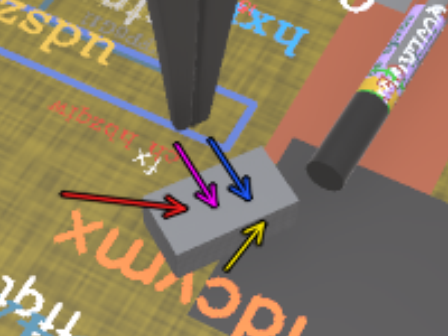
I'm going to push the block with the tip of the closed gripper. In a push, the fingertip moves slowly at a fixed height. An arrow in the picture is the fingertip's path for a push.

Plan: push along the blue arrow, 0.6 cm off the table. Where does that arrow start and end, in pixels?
From (210, 139) to (248, 198)

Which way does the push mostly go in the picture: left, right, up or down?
down

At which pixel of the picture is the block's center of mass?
(219, 211)

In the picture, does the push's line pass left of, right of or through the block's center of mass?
Right of it

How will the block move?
It slides, and turns clockwise by about 25° (seen from above).
